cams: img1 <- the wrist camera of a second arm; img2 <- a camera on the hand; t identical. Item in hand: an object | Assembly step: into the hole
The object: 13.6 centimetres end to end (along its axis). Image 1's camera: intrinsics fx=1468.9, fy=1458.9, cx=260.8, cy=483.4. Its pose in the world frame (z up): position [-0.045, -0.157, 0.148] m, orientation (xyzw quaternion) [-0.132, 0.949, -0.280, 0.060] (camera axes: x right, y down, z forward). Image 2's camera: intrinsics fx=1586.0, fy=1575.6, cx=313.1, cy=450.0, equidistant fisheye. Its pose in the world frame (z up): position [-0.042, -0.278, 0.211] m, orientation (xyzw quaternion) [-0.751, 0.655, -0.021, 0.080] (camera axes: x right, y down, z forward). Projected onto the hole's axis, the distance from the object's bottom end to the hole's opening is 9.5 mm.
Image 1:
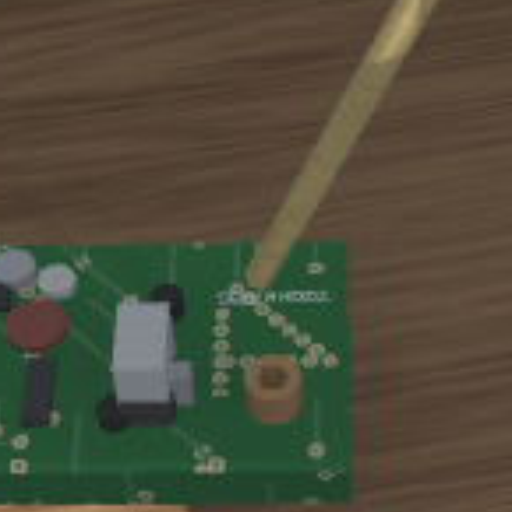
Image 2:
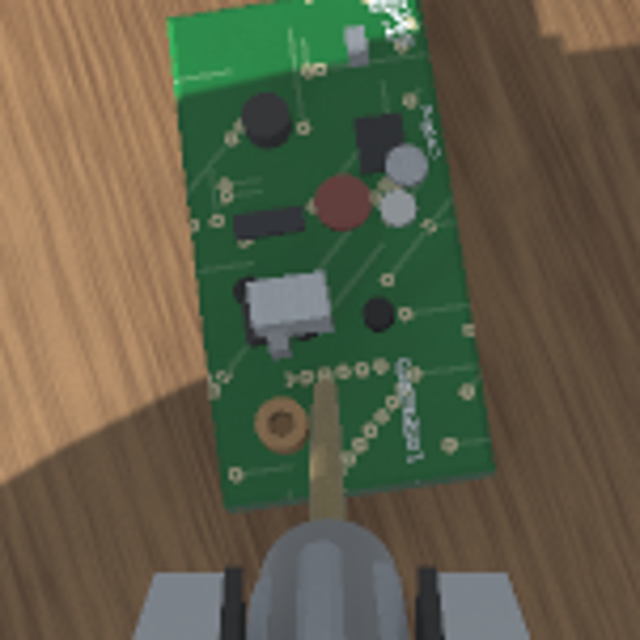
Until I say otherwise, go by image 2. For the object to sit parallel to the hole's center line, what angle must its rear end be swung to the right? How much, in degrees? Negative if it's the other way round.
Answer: -4
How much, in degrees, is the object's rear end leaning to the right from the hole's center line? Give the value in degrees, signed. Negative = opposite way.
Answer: 4
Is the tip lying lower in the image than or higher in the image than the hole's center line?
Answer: Higher
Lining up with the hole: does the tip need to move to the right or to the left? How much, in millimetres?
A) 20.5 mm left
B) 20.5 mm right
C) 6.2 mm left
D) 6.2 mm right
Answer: C
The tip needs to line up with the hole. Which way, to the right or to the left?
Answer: Left
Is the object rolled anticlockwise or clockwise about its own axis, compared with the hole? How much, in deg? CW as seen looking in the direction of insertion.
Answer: Unclear from this view: somewhere between 19° clockwise and 18° anticlockwise. I'd look again from closer, or from another side.
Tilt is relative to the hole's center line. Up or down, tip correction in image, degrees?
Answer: Down 23°
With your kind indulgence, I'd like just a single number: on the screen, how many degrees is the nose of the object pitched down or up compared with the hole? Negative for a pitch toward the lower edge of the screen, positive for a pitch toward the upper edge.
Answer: +23°
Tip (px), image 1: (257, 280)
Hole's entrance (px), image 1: (272, 377)
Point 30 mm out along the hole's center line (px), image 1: (262, 191)
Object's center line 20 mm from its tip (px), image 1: (327, 157)
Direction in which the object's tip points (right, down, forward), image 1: [-0.36, 0.52, 0.78]
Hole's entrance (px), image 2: (281, 423)
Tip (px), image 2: (324, 391)
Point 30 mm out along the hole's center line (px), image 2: (255, 378)
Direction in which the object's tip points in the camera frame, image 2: [0.00, -0.25, 0.97]
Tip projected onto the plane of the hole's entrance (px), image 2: (329, 404)
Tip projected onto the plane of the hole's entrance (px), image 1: (260, 334)
